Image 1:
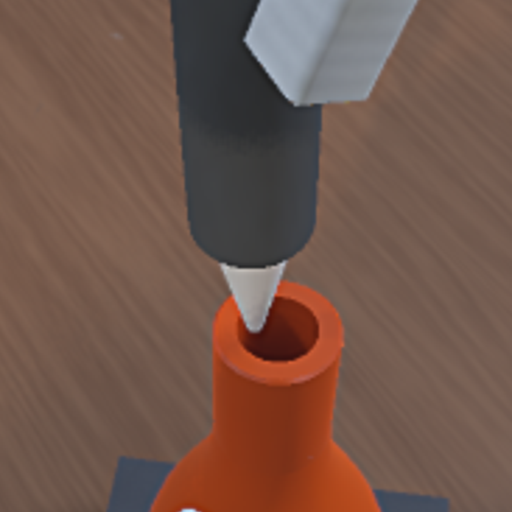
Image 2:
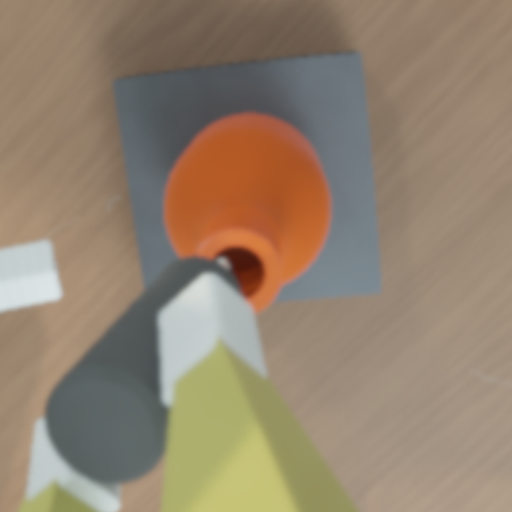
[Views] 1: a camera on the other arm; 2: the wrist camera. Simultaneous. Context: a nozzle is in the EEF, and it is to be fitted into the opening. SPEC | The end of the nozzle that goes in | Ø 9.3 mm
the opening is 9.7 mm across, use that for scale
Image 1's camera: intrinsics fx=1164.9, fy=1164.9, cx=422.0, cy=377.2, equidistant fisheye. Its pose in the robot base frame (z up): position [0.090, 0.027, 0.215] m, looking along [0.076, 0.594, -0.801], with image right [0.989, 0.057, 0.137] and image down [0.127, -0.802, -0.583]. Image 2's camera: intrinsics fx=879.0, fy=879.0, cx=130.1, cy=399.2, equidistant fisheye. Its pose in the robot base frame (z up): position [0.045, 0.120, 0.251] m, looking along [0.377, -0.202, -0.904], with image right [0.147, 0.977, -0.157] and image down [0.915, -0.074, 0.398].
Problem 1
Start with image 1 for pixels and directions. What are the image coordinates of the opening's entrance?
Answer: [277, 328]
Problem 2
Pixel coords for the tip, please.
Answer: [254, 324]
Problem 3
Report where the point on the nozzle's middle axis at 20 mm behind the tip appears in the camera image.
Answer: [252, 217]
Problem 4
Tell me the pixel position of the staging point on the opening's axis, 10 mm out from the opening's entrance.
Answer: [281, 272]
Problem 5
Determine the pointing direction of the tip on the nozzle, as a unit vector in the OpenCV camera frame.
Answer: [-0.11, 0.49, 0.86]
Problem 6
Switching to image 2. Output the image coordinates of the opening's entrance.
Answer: [237, 273]
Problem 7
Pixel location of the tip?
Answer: [222, 264]
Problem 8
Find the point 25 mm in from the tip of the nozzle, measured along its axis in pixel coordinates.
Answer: [190, 308]
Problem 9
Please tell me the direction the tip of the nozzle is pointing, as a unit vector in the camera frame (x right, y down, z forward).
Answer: [0.27, -0.38, 0.88]
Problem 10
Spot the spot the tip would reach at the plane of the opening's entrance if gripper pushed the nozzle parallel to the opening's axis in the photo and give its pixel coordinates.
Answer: [223, 260]
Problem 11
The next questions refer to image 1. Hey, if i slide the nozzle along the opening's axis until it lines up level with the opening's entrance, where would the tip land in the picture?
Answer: [254, 340]
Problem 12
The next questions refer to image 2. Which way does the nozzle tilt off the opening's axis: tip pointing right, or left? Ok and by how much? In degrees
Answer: 7° right
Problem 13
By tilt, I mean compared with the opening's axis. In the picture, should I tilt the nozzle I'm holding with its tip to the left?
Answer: Yes
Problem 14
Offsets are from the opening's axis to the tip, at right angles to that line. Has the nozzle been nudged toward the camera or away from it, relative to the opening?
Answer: Toward it
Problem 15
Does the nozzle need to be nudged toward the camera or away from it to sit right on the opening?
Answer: Away from it
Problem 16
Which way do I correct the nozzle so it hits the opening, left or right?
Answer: right
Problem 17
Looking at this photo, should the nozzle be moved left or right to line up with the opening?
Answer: It should be moved right.
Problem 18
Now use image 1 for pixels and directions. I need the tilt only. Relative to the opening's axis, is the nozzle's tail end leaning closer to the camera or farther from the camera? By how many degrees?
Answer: 6° closer
